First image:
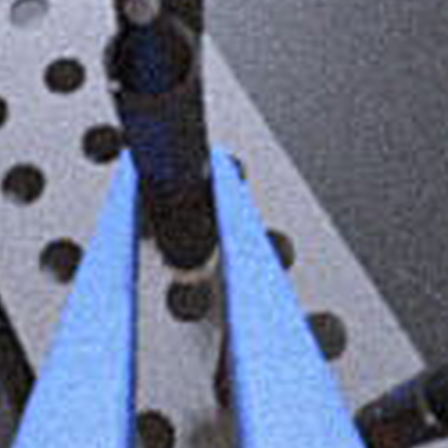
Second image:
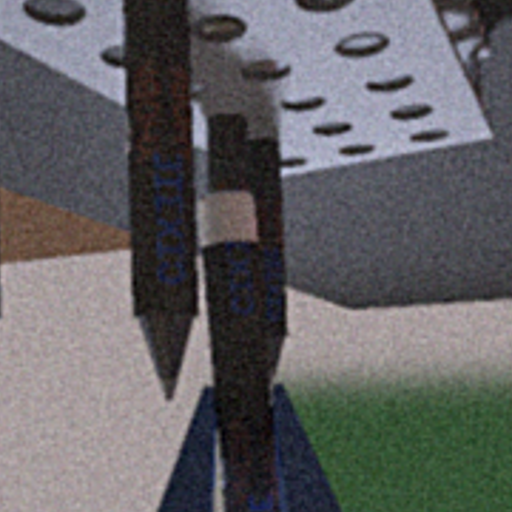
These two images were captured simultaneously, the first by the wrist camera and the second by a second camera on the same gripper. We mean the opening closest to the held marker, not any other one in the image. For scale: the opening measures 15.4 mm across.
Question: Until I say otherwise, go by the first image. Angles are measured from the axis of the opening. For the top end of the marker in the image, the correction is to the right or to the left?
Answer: right
